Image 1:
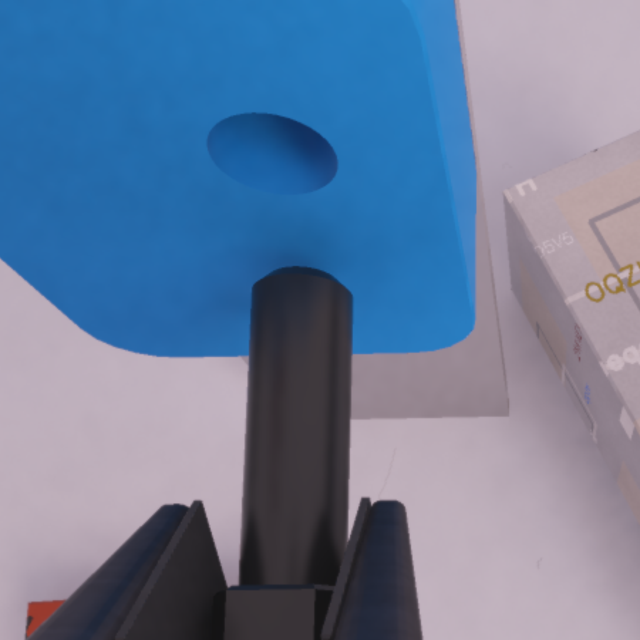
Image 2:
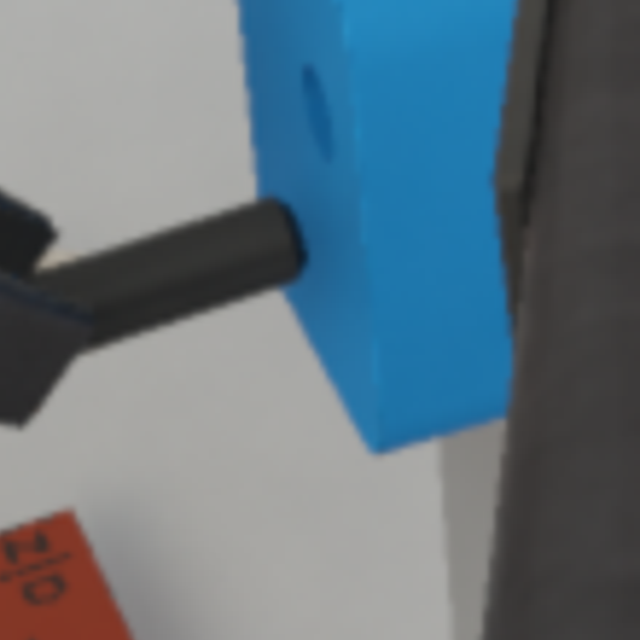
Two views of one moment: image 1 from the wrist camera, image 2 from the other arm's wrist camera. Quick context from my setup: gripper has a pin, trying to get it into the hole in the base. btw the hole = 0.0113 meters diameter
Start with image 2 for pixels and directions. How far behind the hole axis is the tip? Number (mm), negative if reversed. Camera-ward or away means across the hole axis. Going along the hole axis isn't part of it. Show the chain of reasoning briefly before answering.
Image 2: tip at [297, 234], hole at [317, 113]
Image 1: tip at [303, 281], hole at [273, 156]
Let g be the gap along the axis, d the offset away from image 2's camera, and s the offset downward in image 2
s ≈ 12.6 mm
In image 2 it looks 5.3 mm out along the axis: 0.98 g + 0.21 d = 5.3
In image 1 it looks 4.0 mm across the axis (right is positive): -0.6 d + 0.8 s = 4.0
Solving: g = 3.2 mm, d = 10.1 mm
Answer: +10.1
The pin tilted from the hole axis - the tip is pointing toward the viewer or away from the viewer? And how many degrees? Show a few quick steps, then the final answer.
If it were straight, the pin would be seen about 79° from end-on
It's seen about 81° from end-on
Its rear end leans 81 - 79 = 2° away from the viewer, so its tip points toward the viewer
Answer: toward, 2 degrees
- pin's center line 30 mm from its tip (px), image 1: [294, 561]
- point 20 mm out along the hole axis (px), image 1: [258, 362]
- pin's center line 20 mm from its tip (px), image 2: [125, 291]
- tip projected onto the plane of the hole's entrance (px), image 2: [324, 227]
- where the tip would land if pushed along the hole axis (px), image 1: [305, 254]
